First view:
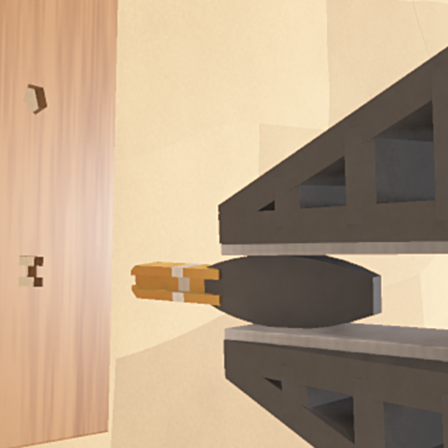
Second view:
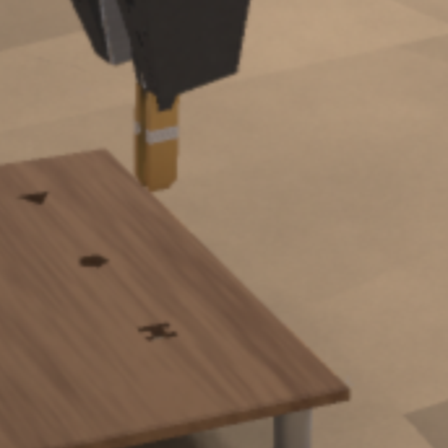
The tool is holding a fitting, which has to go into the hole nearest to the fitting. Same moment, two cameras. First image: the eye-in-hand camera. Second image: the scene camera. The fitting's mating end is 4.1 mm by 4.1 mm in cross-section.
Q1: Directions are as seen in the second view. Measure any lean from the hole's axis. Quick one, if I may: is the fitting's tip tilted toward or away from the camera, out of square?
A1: Away
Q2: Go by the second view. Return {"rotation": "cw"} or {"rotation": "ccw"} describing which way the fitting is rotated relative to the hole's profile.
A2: {"rotation": "ccw"}
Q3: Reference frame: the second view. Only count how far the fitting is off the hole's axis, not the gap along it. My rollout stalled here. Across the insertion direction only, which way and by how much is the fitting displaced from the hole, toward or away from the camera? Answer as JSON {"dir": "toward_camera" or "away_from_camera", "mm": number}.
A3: {"dir": "toward_camera", "mm": 1.2}
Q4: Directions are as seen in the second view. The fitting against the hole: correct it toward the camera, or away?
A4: away
